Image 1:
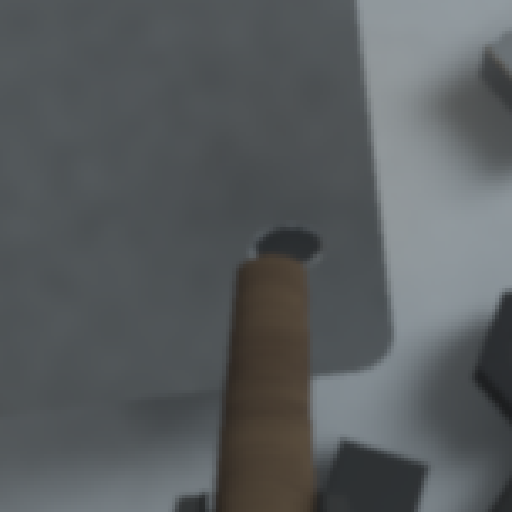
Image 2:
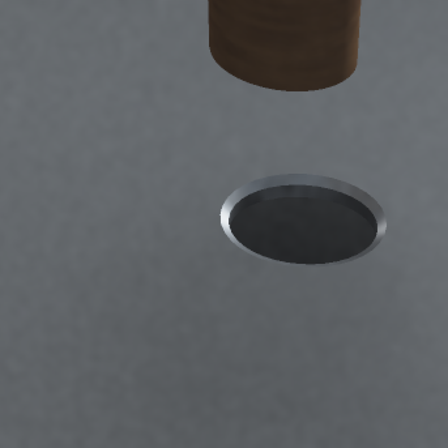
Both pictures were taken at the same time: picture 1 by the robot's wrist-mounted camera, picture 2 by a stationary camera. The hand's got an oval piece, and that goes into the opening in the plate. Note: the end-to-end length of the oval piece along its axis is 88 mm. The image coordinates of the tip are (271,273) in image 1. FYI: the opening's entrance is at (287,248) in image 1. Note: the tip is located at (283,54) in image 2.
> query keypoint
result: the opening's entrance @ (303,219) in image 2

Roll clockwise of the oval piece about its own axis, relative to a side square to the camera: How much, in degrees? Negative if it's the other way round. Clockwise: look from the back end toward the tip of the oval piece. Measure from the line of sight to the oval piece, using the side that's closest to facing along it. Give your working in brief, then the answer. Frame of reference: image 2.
Across its tip, its midline runs from (211,42) to (355,66)
Square to the camera, that would run from (209,54) to (357,54)
So it's rolled about 11° clockwise
Answer: 11
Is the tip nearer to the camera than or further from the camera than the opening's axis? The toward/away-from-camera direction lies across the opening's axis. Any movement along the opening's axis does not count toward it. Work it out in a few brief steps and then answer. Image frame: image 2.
Image 2: tip at (283,54), opening at (303,219)
Image 1: tip at (271,273), opening at (287,248)
Let g be the gap along the axis, d the offset away from image 2's camera, and s the offset to the right in image 2
s ≈ -2.8 mm
In image 2 it looks 14.8 mm out along the axis: 0.52 g + 0.85 d + 0.01 s = 14.8
In image 1 it looks 4.6 mm out along the axis: 0.37 g - 0.92 d - 0.1 s = 4.6
Solving: g = 21.8 mm, d = 4.1 mm
Answer: further
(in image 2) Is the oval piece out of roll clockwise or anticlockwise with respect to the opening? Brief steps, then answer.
Across its tip, its midline runs from (211,42) to (355,66)
Matched to the opening, that would run from (209,50) to (357,58)
So it's rolled about 8° clockwise
Answer: clockwise
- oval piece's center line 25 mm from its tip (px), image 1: (269,336)
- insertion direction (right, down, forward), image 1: [-0.01, -0.30, 0.95]
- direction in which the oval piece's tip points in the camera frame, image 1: [0.01, -0.33, 0.94]
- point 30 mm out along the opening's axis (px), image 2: (316,38)
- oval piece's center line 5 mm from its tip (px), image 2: (283,23)
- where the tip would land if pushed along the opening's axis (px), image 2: (276,183)
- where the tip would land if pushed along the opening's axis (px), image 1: (271,232)
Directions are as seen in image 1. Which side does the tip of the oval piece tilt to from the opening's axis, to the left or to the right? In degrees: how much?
1° right
